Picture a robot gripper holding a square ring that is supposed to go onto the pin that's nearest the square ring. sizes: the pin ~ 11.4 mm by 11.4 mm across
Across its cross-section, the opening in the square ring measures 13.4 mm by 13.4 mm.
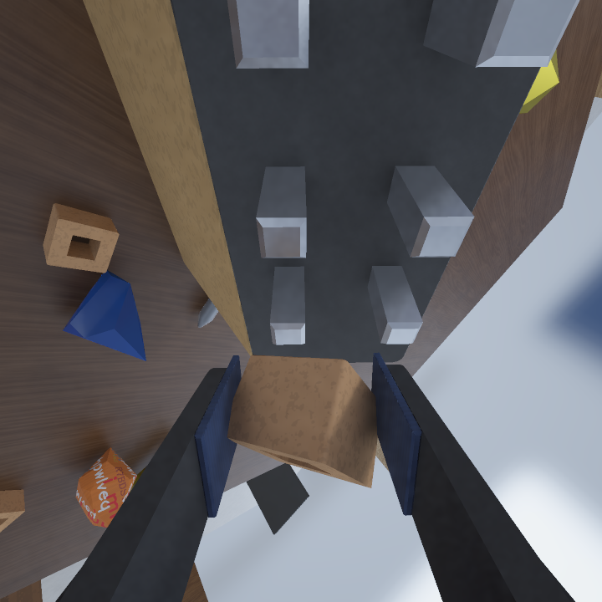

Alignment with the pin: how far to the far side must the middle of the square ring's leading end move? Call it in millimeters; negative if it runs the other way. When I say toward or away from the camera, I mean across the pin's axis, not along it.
4.5
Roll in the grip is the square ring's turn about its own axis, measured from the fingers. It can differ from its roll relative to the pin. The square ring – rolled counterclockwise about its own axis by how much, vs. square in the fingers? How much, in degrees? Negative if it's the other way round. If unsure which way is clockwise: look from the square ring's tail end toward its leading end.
28
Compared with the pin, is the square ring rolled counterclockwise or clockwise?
counterclockwise
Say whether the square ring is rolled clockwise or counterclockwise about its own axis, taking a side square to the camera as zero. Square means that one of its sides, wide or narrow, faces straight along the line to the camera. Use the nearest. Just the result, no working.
counterclockwise
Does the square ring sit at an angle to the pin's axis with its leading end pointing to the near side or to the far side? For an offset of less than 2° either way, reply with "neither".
near side
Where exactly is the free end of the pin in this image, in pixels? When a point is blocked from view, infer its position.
(288, 337)
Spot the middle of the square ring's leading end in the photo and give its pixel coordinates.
(317, 380)
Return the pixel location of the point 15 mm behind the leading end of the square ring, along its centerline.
(303, 436)
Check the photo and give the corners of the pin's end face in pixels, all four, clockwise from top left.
(274, 329), (300, 329), (300, 344), (276, 344)
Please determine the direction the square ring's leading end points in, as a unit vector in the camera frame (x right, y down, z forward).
[0.27, -0.81, 0.53]
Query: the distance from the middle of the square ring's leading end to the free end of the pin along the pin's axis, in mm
17.9
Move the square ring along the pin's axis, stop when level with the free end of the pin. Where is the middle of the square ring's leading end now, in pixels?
(315, 328)
